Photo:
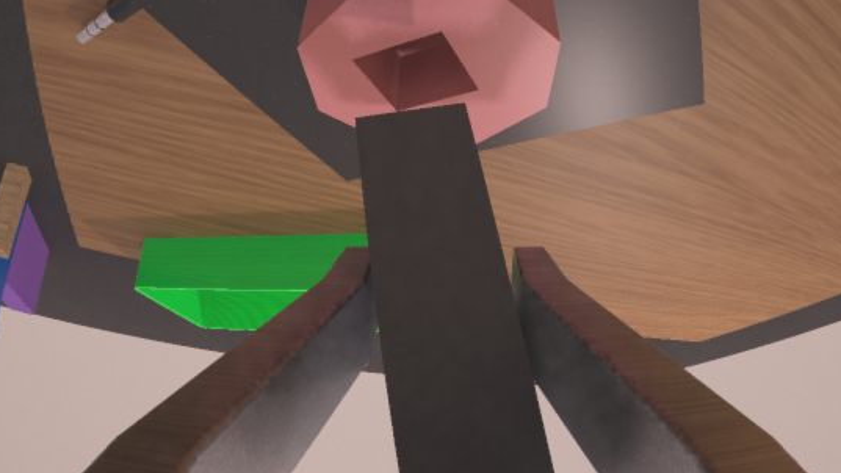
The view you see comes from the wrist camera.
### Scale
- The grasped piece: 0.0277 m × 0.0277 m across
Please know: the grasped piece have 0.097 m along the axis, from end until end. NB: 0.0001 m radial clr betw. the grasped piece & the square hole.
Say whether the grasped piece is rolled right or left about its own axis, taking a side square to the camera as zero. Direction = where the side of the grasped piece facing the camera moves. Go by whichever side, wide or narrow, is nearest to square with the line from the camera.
right

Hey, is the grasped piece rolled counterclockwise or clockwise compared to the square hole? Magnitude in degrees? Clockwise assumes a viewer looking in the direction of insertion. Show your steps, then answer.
Across its tip, its midline runs from (362, 151) to (464, 136)
Matched to the square hole, that would run from (368, 162) to (460, 124)
So it's rolled about 24° clockwise
Answer: 24 degrees clockwise

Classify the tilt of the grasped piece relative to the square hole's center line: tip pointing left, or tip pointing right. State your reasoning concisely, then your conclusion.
Tip at (413, 143)
50 mm back along its center line: (444, 319)
If it were straight, that would be at (408, 328)
The difference has a component of 35.5 px right
At about 4.4 px/mm, that's 35.5 / 4.4 = 8.1 mm
Its back end leans asin(8.1 / 50) = 9° that way, so its tip points left
Answer: left

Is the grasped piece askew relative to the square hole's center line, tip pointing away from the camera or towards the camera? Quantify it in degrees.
6 degrees away
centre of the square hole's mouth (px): (417, 74)
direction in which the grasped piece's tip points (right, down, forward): [-0.17, -0.84, 0.52]
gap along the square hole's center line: 24.6 mm
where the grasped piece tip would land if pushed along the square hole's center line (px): (415, 73)
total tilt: 11 degrees
